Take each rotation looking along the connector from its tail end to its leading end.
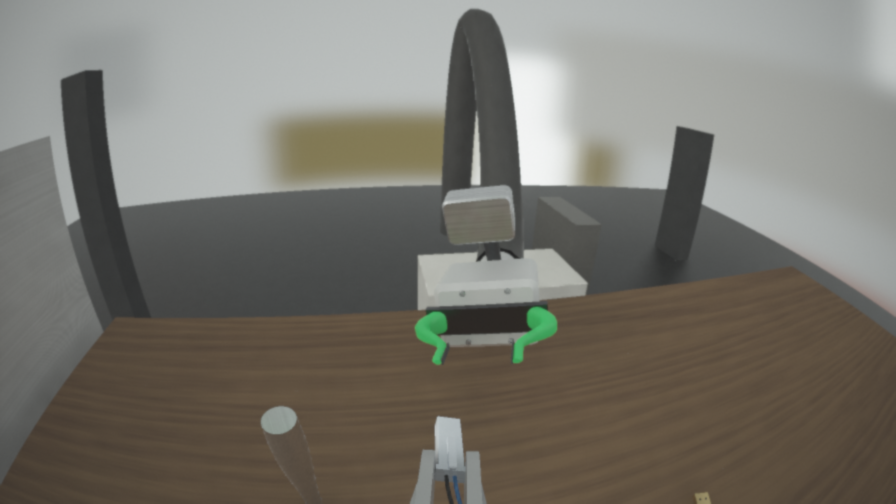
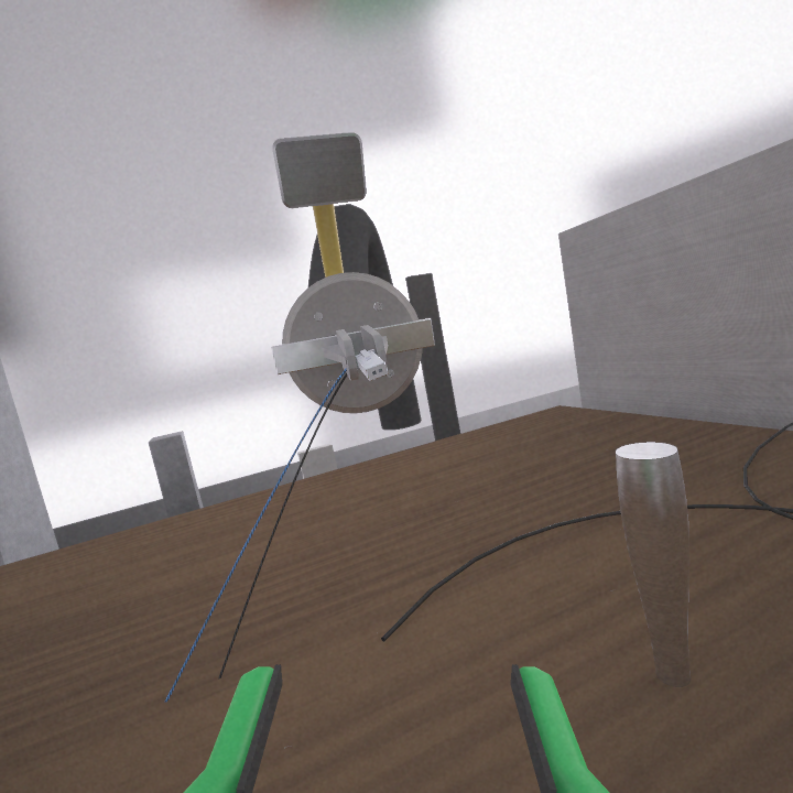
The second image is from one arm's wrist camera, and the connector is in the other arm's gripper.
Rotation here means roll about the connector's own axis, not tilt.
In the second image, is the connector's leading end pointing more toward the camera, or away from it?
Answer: toward

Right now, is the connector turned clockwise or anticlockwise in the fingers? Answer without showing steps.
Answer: clockwise
